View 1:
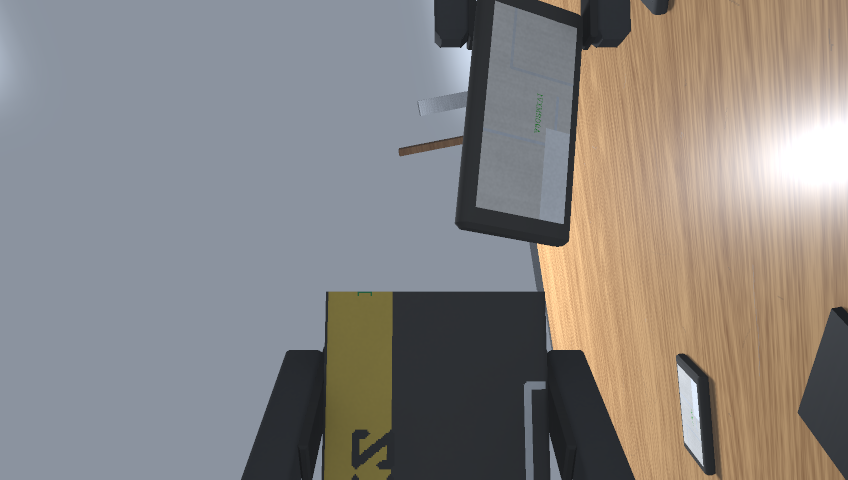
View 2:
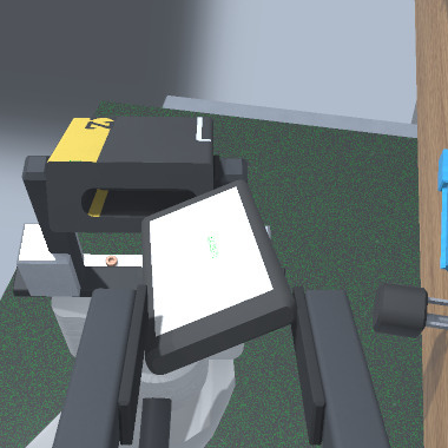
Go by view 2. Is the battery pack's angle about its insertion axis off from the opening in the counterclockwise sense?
Yes.
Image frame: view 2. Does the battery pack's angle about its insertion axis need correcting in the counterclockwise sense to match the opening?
No.
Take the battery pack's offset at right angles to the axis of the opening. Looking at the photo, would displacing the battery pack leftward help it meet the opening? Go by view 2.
Yes
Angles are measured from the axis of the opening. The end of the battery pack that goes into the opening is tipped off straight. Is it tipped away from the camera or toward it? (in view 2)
away
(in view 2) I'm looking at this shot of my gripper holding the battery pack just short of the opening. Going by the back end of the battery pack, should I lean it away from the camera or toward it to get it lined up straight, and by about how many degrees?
Away from the camera, 1.9°
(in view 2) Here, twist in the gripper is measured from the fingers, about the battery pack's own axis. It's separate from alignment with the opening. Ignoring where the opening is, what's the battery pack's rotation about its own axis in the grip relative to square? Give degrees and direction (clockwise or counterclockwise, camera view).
22.0° counterclockwise
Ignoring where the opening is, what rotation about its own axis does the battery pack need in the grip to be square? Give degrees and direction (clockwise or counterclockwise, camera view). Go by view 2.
22.0° clockwise
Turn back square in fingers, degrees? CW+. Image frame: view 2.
+22.0°
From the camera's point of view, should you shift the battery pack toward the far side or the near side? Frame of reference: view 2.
The far side
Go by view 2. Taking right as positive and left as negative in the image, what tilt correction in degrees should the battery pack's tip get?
5.8°
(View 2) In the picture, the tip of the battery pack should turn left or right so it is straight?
right
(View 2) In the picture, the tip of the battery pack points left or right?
left
